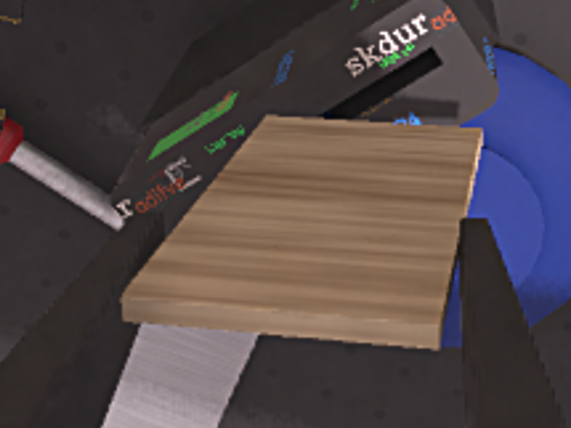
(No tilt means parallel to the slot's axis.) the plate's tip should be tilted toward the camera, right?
yes
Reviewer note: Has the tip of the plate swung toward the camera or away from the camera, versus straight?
The tip has swung 3° away from the camera.
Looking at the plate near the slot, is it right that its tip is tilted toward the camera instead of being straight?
No
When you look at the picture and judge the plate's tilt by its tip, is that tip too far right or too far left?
The tip is too far right.
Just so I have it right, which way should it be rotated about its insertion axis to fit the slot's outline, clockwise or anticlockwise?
Anticlockwise
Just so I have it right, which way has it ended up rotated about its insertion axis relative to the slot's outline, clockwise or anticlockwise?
Clockwise
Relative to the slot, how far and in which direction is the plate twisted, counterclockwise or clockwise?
It's twisted 34° clockwise.
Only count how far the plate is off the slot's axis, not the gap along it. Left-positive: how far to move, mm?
5.5 mm
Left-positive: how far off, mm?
-5.5 mm
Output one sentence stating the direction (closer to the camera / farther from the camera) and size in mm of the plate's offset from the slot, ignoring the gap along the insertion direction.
The plate is 1.4 mm closer to the camera.
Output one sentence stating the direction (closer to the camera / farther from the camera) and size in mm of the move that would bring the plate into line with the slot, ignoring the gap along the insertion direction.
Move it 1.4 mm farther from the camera.
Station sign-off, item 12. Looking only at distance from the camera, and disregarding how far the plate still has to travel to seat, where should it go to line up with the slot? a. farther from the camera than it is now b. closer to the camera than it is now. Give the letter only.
a
